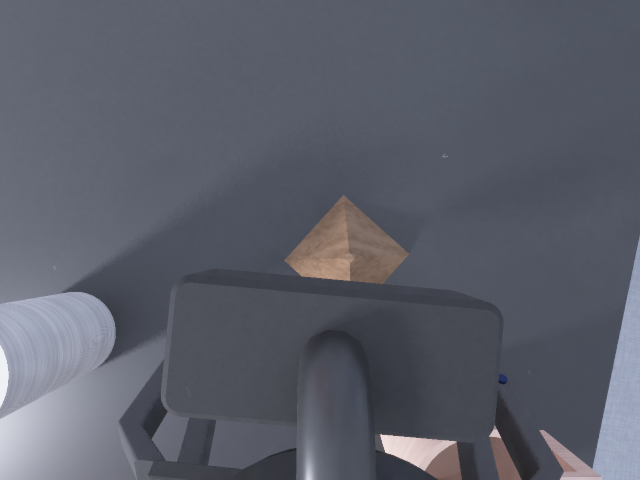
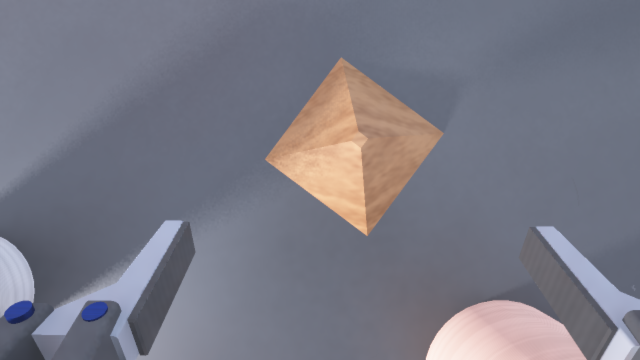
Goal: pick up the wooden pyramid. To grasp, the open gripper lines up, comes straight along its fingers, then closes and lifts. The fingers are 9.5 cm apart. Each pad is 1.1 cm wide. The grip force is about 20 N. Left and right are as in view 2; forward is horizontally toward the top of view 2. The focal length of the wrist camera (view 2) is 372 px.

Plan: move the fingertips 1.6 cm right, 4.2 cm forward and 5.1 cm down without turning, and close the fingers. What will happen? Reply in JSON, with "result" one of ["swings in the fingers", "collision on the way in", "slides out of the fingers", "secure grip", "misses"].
{"result": "slides out of the fingers"}
